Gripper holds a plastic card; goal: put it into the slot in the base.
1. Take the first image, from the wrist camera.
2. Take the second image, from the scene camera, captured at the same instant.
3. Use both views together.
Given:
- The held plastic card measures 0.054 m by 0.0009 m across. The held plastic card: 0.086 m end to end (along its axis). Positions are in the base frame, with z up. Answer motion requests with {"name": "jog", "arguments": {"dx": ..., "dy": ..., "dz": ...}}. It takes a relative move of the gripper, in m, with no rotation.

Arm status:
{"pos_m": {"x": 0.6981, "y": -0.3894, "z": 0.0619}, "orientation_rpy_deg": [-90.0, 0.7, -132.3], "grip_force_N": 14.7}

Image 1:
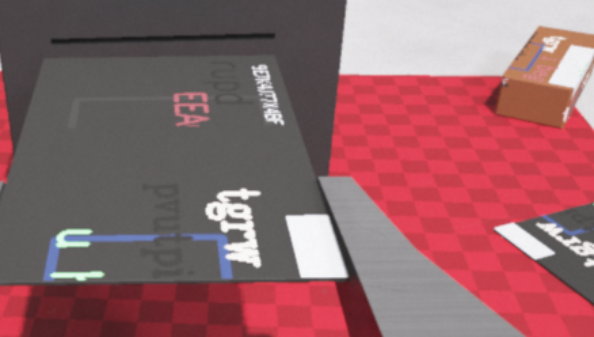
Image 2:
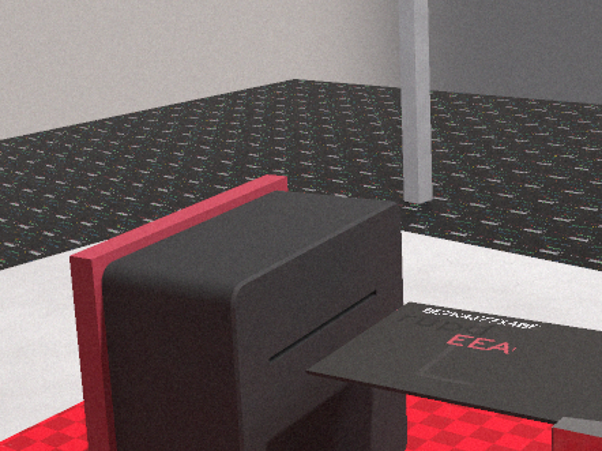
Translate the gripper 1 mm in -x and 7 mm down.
{"name": "jog", "arguments": {"dx": -0.0010, "dy": 0.0000, "dz": -0.0070}}
